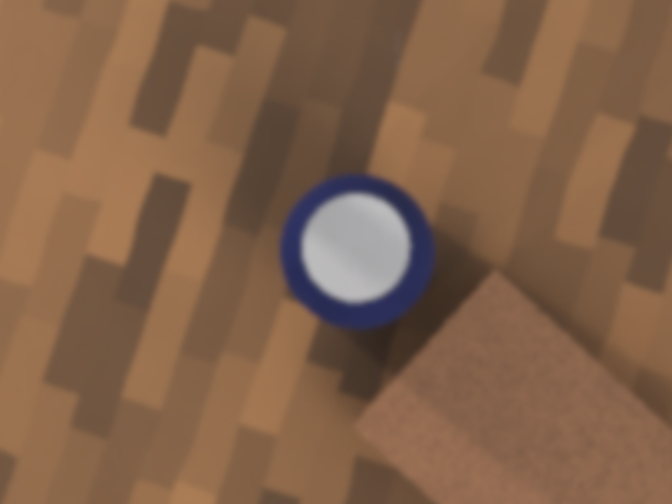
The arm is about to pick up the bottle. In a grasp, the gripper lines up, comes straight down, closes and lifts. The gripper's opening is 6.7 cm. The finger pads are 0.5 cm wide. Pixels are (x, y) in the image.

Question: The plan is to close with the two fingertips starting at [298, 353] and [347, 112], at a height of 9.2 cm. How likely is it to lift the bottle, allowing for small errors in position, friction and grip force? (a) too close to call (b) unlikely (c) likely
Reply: a
